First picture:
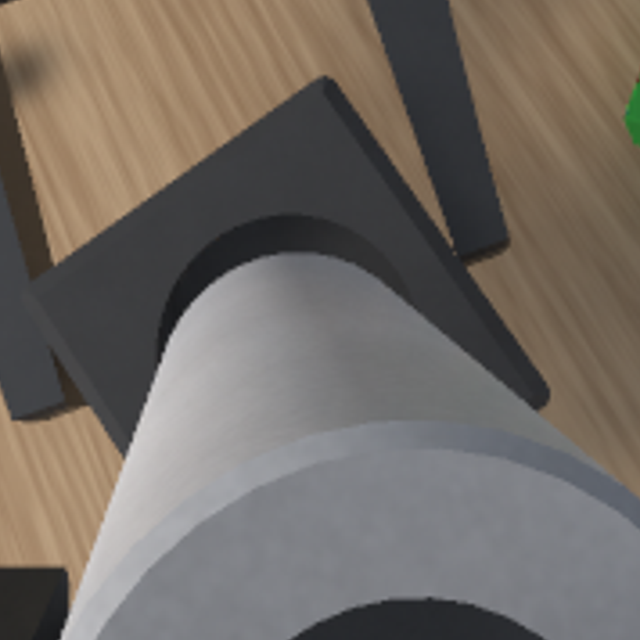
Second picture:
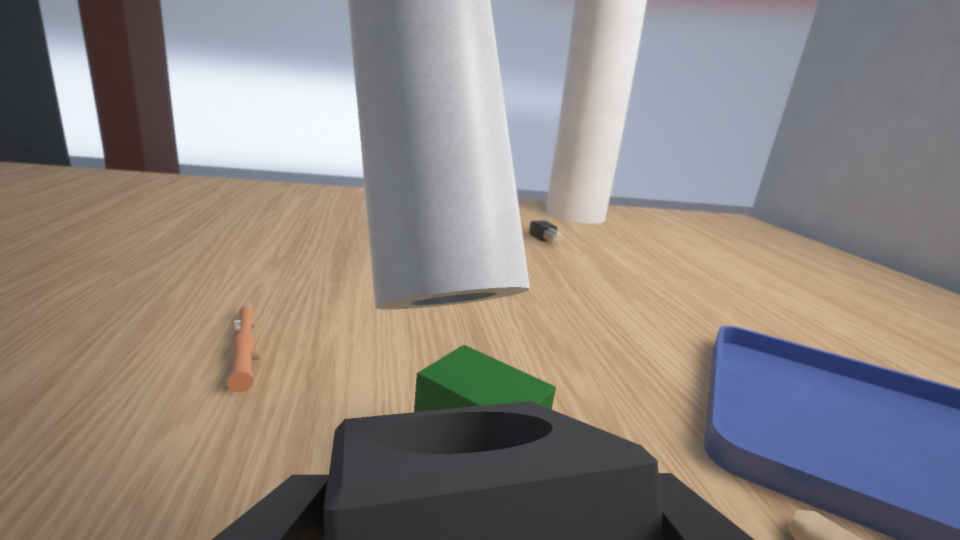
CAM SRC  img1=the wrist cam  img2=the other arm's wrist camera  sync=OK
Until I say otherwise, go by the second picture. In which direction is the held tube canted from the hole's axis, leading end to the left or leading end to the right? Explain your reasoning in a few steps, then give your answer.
Leading end at (453, 299)
50 mm back along its center line: (426, 63)
If it were straight, that would be at (444, 58)
The difference has a component of 18.4 px to the left
At about 4.79 px/mm, that's 18.4 / 4.79 = 3.8 mm
Its back end leans asin(3.8 / 50) = 4° that way, so its leading end points to the right
=> right

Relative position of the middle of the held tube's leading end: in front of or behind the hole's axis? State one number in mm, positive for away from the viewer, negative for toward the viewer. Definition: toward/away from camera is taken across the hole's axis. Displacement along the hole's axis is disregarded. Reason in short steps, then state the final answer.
Leading end at (453, 299), hole at (464, 428)
Gap along the axis ≈ 24.0 mm
Pushed straight in, it lands at (458, 425)
Its miss has a component of 3.3 px away from the viewer
Scale that way ≈ 1.19 px/mm
Offset = 3.3 / 1.19 = 2.8 mm
=> 2.8

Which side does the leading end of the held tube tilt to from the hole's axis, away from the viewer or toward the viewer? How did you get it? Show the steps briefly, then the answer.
If it were straight, the held tube would be seen about 93° from end-on
It's seen about 95° from end-on
Its back end leans 95 - 93 = 2° away from the viewer, so its leading end points toward the viewer
=> toward
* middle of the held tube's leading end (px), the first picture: (296, 396)
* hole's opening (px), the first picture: (289, 350)
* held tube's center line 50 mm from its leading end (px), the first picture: (319, 485)
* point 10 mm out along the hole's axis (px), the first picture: (284, 360)
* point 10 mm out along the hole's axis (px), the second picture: (461, 373)
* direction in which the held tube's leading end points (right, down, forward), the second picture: [0.12, 0.98, -0.14]
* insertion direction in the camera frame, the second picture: [0.04, 0.99, -0.12]
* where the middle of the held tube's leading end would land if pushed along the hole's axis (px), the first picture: (306, 368)

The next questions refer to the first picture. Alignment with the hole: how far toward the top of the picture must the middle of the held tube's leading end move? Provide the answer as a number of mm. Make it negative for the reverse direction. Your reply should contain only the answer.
2.1
